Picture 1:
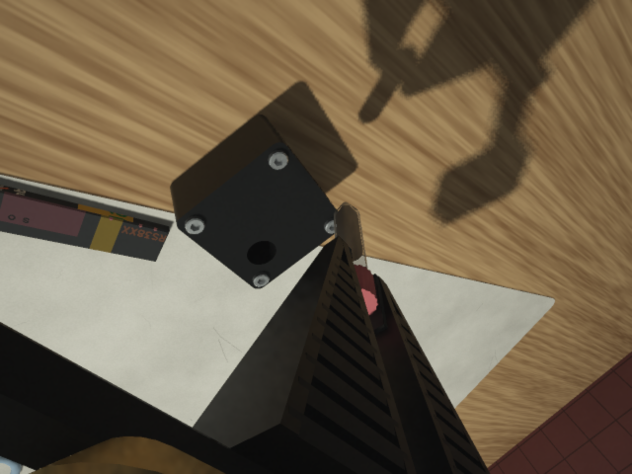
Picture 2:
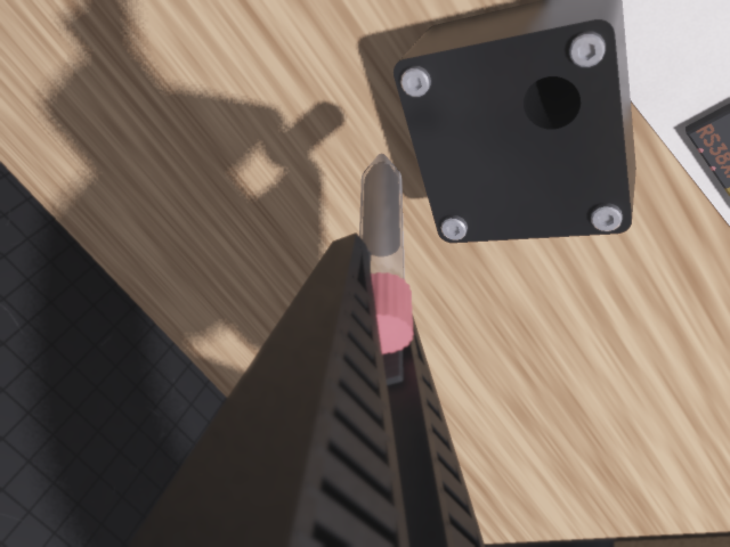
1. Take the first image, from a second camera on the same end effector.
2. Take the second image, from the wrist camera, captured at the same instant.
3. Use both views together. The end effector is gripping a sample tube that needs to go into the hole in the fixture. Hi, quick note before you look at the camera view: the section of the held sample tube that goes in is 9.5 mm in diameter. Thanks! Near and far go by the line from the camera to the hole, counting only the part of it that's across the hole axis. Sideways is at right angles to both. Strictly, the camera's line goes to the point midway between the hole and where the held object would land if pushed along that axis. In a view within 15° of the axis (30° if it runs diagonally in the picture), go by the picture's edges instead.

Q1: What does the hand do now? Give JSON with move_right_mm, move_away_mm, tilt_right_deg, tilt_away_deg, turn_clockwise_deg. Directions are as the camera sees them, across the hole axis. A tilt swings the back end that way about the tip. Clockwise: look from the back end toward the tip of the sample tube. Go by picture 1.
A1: {"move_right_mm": -38.2, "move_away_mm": 9.5, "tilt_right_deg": 18, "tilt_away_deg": 12, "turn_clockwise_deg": 0}
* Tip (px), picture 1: (345, 204)
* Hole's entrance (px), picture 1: (261, 252)
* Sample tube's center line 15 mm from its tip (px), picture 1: (347, 226)
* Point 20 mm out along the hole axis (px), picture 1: (275, 285)
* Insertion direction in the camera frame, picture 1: [-0.35, -0.58, 0.73]
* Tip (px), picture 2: (381, 157)
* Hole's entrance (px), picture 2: (551, 103)
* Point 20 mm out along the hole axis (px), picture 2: (538, 142)
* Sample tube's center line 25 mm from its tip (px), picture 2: (381, 227)
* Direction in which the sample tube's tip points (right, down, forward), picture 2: [0.02, -0.73, 0.68]
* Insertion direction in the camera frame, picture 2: [0.36, -0.59, 0.73]
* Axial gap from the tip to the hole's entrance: 10.7 mm
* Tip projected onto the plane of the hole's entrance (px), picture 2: (395, 138)
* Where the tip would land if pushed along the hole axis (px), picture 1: (334, 190)
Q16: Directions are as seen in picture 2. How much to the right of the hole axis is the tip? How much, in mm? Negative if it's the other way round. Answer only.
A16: -28.4
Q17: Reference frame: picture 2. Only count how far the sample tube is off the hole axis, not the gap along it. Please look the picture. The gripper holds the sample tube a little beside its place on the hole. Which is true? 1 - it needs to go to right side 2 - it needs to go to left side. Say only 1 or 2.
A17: 1
